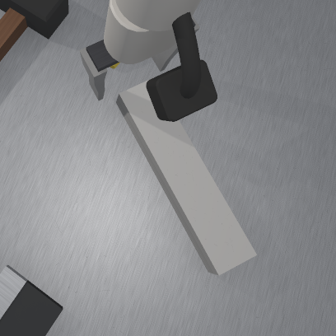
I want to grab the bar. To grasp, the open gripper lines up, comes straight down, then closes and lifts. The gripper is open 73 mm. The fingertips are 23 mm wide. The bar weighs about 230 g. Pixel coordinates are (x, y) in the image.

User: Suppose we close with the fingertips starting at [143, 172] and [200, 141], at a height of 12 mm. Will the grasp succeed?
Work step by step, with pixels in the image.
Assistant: Way in: clear.
The fingers overlap it by 16 mm from their tips.
Width at the pads: 43 mm
Once gripped, the pads press on it head-on.
Weight: about 230 g
Center of mass: [180, 172], 19 mm horizontally from the middle of where it's gripped
The pads can hold that.
Answer: Yes.
